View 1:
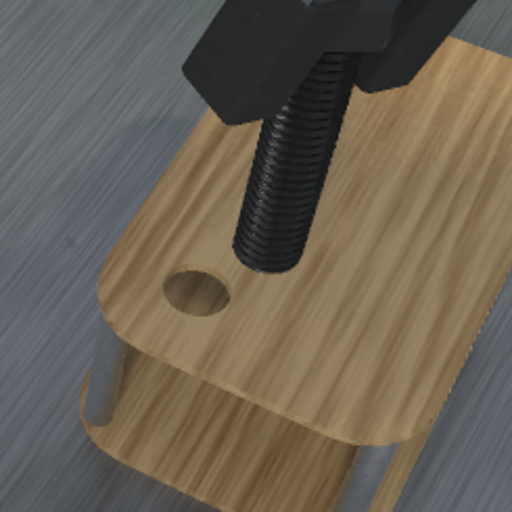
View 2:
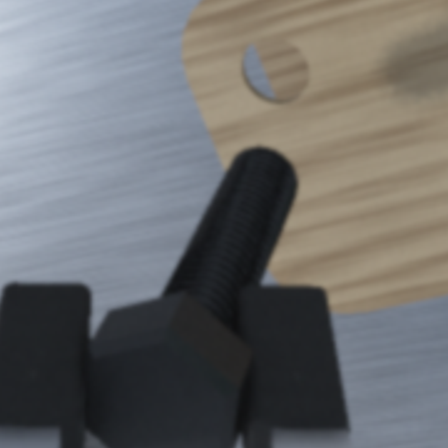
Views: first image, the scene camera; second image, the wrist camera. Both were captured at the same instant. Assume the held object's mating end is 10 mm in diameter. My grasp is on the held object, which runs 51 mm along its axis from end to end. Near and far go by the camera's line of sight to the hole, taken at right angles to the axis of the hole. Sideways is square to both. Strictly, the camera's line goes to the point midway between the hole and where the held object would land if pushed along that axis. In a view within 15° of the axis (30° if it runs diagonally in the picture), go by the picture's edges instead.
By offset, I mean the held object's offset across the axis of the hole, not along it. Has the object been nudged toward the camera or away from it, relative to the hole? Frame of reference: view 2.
Away from it
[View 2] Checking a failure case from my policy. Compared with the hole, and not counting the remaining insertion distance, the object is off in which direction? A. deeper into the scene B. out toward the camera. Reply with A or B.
A
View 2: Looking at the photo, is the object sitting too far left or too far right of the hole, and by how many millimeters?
Too far right, 5.7 mm
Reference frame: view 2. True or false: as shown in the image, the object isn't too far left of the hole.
True
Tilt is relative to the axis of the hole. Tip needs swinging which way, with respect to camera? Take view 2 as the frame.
Toward the camera.
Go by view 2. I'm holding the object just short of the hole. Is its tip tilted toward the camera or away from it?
Away from the camera.
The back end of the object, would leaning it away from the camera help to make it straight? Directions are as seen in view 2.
Yes
